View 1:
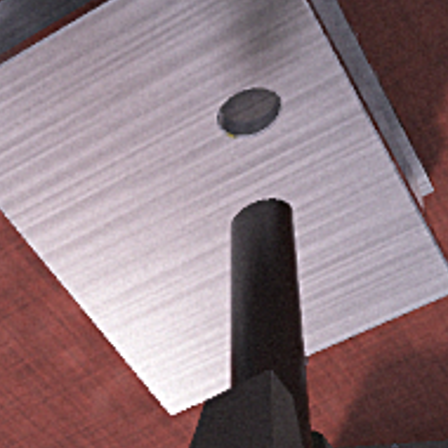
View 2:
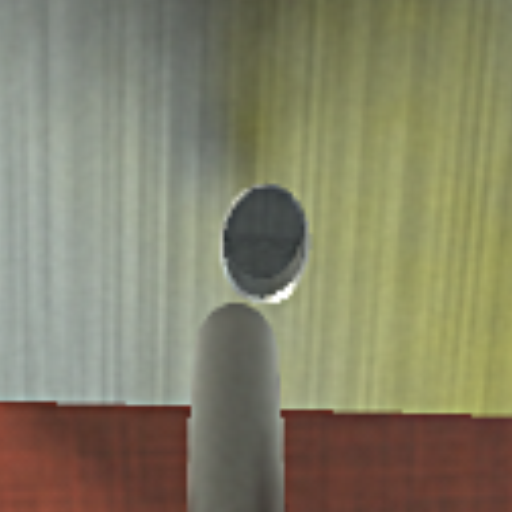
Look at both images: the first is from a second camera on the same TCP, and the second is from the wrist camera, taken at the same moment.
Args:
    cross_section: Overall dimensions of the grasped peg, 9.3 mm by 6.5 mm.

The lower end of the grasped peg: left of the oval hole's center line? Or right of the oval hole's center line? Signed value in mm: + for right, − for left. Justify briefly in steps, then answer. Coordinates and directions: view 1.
Tip at x=261, y=221, oval hole at x=249, y=113
Gap along the axis ≈ 27.0 mm
Pushed straight in, it lands at x=258, y=128
Its miss has a component of 8.2 px right
Scale that way ≈ 6.47 px/mm
Offset = 8.2 / 6.47 = 1.3 mm
Answer: 1.3

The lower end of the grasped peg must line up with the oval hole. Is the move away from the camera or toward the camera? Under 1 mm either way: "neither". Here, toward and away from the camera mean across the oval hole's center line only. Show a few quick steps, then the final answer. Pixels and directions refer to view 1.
View 1: tip at x=261, y=221, oval hole at x=249, y=113
View 2: tip at x=235, y=361, oval hole at x=264, y=244
Let g be the gap along the axis, d the offset away from view 1's camera, and s the offset to the right in view 1
s ≈ 1.3 mm
In view 1 it looks 14.4 mm out along the axis: 0.45 g + 0.89 d - 0.01 s = 14.4
In view 2 it looks 8.4 mm out along the axis: 0.33 g - 0.53 d + 0.78 s = 8.4
Solving: g = 26.7 mm, d = 2.7 mm
Answer: toward

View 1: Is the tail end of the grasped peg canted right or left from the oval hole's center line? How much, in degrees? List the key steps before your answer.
Tip at x=261, y=221
20 mm back along its center line: x=265, y=311
If it were straight, that would be at x=264, y=310
The difference has a component of 0.4 px right
At about 8.18 px/mm, that's 0.4 / 8.18 = 0.0 mm
Its tail end leans asin(0.0 / 20) = 0° that way
Answer: 0°

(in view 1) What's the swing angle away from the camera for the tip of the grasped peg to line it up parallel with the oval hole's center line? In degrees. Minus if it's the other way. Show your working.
Tip at x=261, y=221
20 mm back along its center line: x=265, y=311
If it were straight, that would be at x=264, y=310
The difference has a component of 1.5 px away from the camera
At about 6.54 px/mm, that's 1.5 / 6.54 = 0.2 mm
Its tail end leans asin(0.2 / 20) = 1° that way, so its tip points toward the camera
Answer: 1

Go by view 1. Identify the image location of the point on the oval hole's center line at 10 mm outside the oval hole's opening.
x=250, y=145

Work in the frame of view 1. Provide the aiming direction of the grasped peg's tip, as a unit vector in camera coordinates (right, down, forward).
[-0.01, -0.66, 0.75]

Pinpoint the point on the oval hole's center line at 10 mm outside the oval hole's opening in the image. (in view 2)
x=267, y=284

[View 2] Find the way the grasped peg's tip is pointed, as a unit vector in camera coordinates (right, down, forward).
[0.00, -0.50, 0.87]

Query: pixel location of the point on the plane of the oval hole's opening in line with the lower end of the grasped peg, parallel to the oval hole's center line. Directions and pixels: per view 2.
x=232, y=242
